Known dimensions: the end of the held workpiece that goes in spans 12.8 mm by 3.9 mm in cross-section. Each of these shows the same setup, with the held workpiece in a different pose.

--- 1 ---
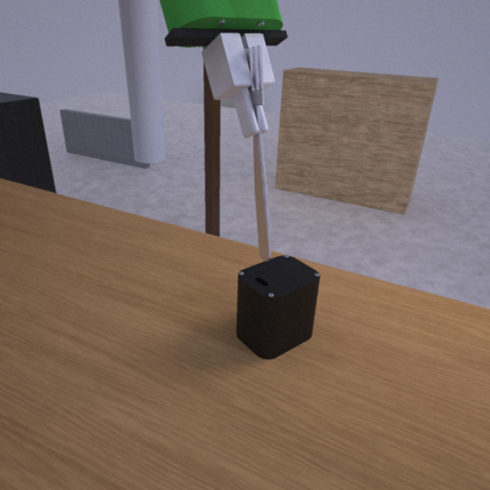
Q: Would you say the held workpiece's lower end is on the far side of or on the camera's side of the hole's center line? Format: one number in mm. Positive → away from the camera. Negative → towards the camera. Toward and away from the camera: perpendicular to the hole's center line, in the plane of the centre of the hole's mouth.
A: -1
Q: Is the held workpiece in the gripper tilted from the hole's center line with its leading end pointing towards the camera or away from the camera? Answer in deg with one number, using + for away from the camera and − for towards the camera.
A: -8

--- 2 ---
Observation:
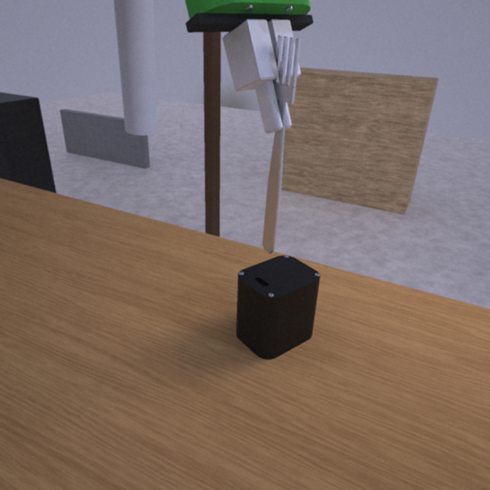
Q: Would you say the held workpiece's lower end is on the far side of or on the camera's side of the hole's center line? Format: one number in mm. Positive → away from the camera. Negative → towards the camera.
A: 3
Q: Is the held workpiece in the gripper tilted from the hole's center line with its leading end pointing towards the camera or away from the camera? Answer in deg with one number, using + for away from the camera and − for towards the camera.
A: 4

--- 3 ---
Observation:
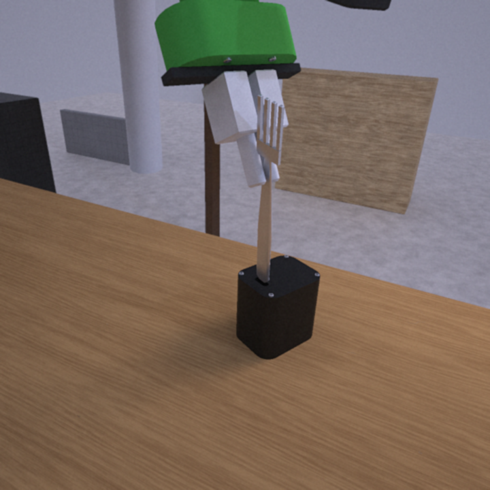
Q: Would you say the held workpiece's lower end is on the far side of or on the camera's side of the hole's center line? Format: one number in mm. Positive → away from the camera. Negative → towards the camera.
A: -6
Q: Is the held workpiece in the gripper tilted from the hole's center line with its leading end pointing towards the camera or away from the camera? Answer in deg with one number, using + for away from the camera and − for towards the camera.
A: 19

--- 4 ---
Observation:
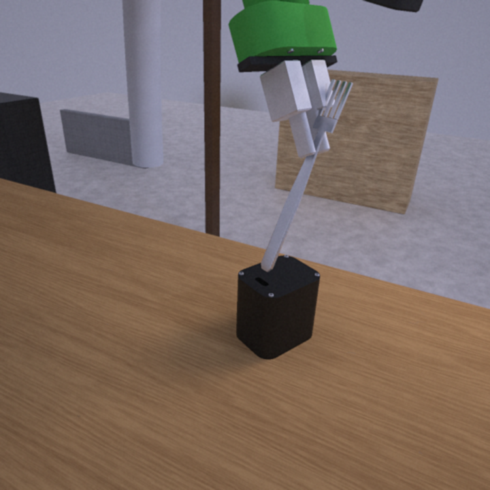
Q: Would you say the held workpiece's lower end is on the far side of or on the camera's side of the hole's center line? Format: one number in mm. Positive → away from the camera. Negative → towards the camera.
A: -1
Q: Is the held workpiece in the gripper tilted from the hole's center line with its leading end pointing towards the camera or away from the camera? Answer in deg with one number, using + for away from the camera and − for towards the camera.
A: -17

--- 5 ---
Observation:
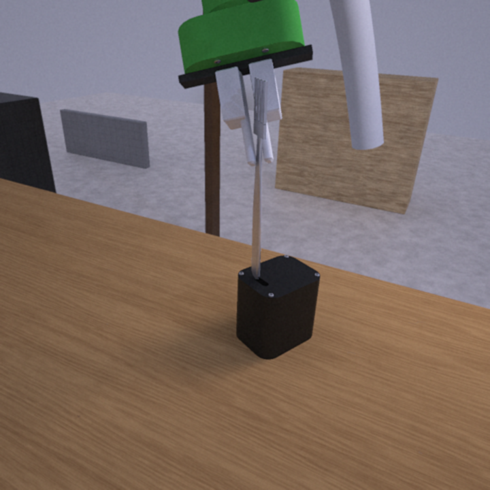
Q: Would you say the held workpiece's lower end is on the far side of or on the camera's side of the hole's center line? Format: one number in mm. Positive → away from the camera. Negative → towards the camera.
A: 5
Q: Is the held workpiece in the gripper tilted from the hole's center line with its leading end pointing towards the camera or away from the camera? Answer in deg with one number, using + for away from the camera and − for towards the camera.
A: 1

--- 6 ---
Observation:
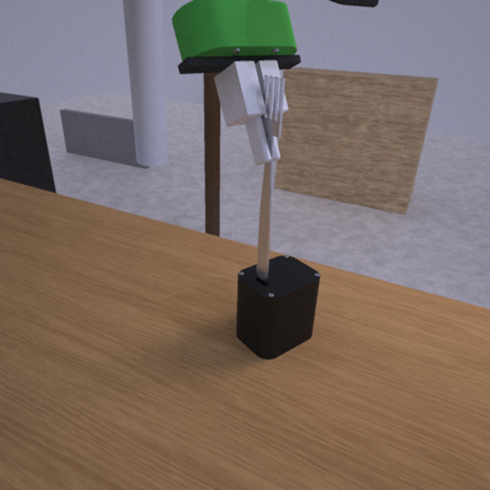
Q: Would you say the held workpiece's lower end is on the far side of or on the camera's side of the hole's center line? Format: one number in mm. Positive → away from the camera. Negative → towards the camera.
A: 0
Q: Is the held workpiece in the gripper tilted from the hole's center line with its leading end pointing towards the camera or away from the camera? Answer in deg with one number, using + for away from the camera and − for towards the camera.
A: 0

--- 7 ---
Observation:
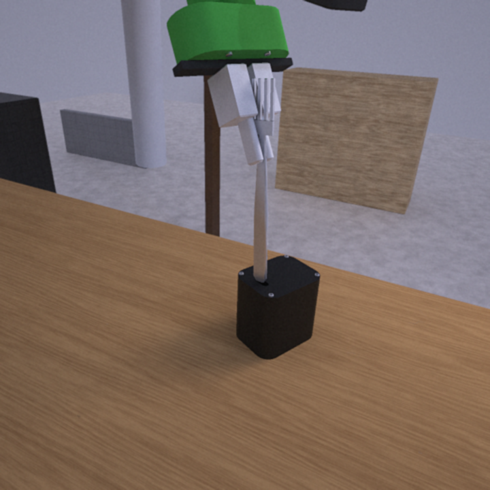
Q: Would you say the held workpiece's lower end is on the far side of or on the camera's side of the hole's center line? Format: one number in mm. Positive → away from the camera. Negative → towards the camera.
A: -1
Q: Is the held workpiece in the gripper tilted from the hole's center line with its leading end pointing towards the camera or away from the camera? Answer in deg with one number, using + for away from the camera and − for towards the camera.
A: -5

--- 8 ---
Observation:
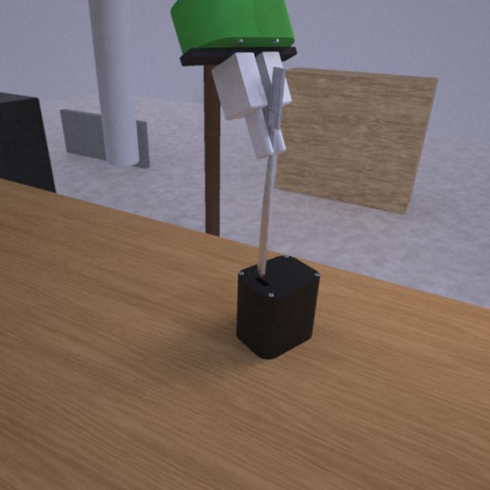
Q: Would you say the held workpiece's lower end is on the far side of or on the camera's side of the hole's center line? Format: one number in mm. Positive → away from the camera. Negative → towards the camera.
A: -3
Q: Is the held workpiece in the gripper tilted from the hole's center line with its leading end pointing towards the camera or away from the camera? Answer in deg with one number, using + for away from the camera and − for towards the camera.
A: -1
